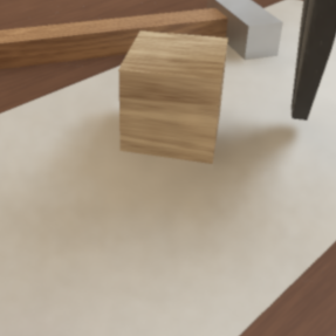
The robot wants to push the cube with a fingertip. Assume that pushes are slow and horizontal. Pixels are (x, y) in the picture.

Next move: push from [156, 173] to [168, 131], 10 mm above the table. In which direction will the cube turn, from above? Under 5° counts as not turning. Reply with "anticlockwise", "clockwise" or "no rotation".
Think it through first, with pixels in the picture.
In the picture, it goes mostly up.
The center of mass is at [174, 94]. Projected to the push's height, it's at [173, 118].
The push's line passes through the center of mass.
Pushing up, through the center of mass, slides it with almost no turn.
Answer: no rotation
